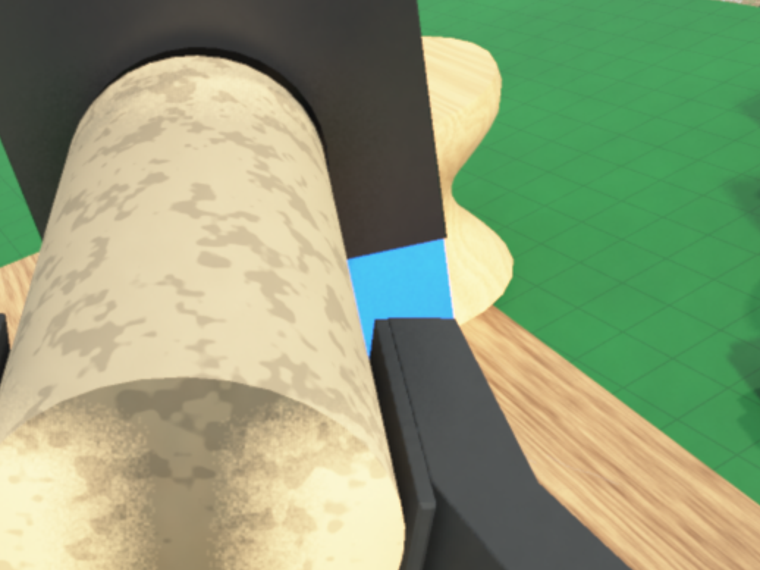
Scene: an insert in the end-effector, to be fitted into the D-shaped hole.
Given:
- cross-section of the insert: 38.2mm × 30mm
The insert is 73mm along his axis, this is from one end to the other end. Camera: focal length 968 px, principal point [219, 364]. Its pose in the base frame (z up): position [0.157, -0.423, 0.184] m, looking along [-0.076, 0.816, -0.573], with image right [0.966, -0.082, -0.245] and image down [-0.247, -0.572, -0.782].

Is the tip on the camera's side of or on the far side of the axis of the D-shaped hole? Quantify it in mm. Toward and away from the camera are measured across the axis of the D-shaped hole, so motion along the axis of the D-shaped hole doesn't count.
Camera's side, 1.1 mm
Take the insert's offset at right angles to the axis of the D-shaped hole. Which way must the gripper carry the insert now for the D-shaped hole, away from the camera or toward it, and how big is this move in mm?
Away from the camera, 1.1 mm.
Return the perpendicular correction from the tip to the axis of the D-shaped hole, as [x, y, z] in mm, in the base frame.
[0.3, 0.0, -1.2]
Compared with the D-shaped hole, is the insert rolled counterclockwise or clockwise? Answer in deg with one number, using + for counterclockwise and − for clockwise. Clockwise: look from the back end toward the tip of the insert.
-15
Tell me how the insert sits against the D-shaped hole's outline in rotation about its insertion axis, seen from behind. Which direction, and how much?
Clockwise, 15 degrees
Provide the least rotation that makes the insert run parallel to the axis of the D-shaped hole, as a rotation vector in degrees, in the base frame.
[0, 0, 0]
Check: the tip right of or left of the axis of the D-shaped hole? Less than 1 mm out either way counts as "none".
none
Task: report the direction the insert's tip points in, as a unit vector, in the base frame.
[0.08, 1.00, 0.00]
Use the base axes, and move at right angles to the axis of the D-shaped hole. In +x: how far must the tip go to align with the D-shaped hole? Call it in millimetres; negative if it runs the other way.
0.3
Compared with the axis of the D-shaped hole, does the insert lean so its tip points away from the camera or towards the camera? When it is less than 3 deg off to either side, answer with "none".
none
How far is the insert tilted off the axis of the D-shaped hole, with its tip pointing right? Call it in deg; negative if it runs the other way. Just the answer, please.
0
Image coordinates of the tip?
[196, 184]
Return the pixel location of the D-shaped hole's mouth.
[201, 174]
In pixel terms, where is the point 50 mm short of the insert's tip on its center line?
[190, 392]
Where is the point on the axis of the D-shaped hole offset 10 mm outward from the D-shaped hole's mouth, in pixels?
[200, 204]
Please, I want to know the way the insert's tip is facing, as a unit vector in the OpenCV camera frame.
[0.00, -0.59, 0.81]
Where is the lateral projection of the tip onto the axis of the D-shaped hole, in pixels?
[200, 191]
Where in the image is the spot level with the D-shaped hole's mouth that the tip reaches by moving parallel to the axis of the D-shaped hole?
[197, 167]
